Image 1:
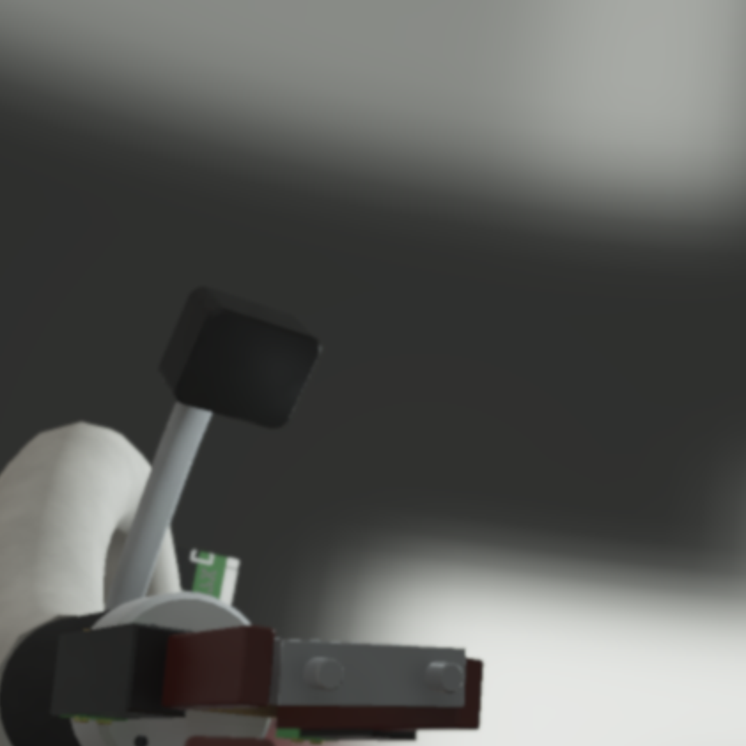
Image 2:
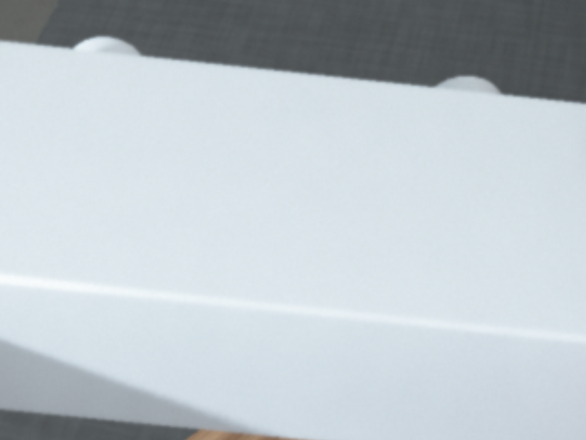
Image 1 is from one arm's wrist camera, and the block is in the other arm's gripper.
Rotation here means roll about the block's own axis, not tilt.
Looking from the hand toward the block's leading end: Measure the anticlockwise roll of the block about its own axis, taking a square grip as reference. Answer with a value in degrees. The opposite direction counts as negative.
-4.9
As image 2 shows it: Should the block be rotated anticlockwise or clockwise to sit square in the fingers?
anticlockwise
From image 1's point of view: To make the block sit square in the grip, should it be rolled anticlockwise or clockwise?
clockwise
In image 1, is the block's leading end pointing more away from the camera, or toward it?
toward
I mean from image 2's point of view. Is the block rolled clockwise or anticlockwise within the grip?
clockwise
